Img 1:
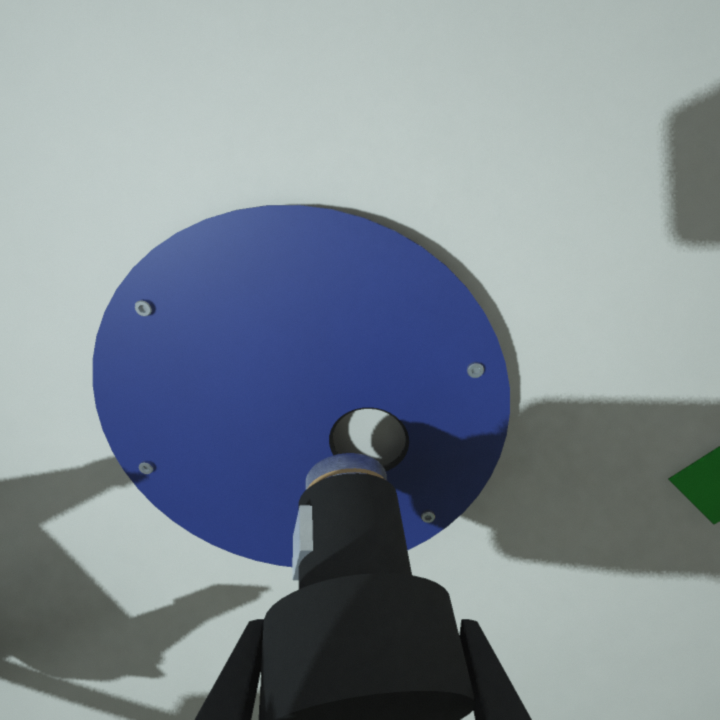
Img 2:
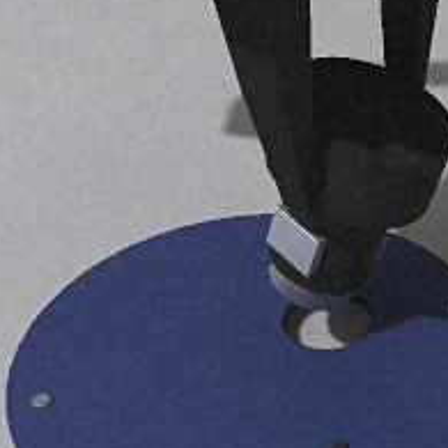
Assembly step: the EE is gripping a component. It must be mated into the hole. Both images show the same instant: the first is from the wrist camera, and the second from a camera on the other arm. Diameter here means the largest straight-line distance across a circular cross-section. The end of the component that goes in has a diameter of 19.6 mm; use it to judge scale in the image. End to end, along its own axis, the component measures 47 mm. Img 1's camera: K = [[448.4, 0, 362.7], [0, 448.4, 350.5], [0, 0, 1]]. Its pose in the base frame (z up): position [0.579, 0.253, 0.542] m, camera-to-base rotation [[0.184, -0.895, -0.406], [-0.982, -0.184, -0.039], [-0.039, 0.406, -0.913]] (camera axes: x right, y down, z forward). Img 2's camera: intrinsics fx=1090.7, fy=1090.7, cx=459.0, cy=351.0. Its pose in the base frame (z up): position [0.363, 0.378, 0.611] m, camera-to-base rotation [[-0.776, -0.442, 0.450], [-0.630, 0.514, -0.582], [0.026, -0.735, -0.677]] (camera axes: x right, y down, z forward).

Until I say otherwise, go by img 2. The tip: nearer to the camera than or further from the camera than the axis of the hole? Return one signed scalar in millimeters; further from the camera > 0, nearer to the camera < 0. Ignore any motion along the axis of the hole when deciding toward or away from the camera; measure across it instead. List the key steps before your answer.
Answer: Img 2: tip at (311, 282), hole at (328, 318)
Img 1: tip at (345, 476), hole at (368, 442)
Let g be the gap along the axis, d the offset away from img 2's camera, and s the offset to the right in img 2
s ≈ -3.2 mm
In img 2 it looks 8.4 mm out along the axis: 0.76 g + 0.65 d + 0.01 s = 8.4
In img 1 it looks 8.6 mm out along the axis: 0.58 g - 0.51 d + 0.64 s = 8.6
Solving: g = 14.7 mm, d = -4.2 mm
Answer: -4.2
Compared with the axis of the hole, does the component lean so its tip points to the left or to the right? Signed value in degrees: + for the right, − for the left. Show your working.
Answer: Tip at (311, 282)
30 mm back along its center line: (348, 177)
If it were straight, that would be at (302, 169)
The difference has a component of 45.3 px to the right
At about 4.84 px/mm, that's 45.3 / 4.84 = 9.4 mm
Its rear end leans asin(9.4 / 30) = 18° that way, so its tip points to the left
Answer: -18
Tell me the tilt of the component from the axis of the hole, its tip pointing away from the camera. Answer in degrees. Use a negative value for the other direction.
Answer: +3
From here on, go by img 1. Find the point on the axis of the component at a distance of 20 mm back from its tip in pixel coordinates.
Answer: (353, 558)
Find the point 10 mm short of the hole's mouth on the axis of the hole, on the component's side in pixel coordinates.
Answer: (367, 465)
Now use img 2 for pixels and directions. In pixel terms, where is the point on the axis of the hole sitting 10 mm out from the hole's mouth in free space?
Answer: (326, 285)
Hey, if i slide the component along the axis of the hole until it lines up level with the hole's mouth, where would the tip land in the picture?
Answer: (315, 330)
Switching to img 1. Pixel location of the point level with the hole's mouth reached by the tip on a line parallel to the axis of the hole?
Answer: (349, 441)
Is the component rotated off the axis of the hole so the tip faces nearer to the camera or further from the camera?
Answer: Nearer
